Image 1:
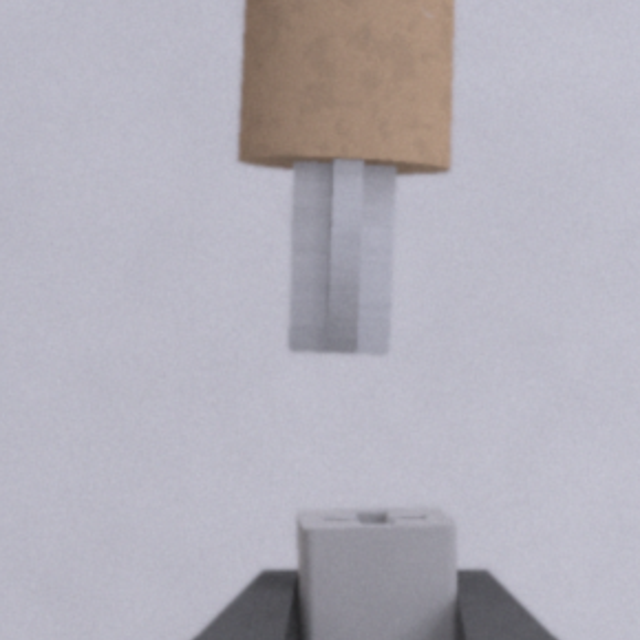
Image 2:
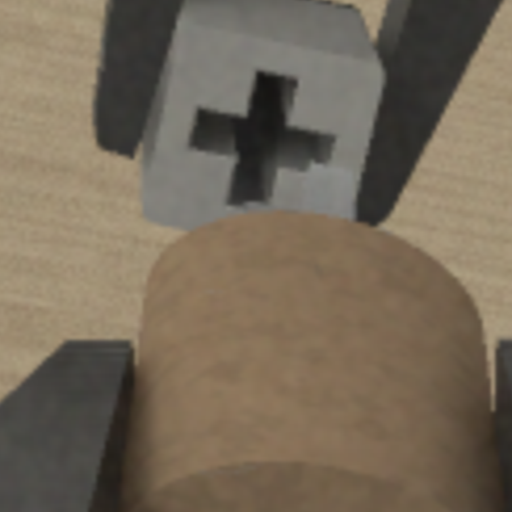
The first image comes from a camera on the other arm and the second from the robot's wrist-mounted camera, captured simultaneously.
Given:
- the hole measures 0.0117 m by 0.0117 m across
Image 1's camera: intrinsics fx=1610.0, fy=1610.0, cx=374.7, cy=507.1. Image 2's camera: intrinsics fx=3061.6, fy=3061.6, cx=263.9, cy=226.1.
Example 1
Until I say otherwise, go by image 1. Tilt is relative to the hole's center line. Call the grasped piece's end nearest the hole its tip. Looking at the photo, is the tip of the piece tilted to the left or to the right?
To the left.

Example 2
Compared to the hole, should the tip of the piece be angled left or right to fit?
Right.

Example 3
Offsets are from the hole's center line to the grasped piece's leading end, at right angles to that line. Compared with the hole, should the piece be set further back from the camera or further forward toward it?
Further forward

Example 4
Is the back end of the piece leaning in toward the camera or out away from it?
away

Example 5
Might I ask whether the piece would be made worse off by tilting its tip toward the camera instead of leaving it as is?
Yes

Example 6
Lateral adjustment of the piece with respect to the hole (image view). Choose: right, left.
Right

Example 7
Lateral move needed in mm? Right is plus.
4 mm
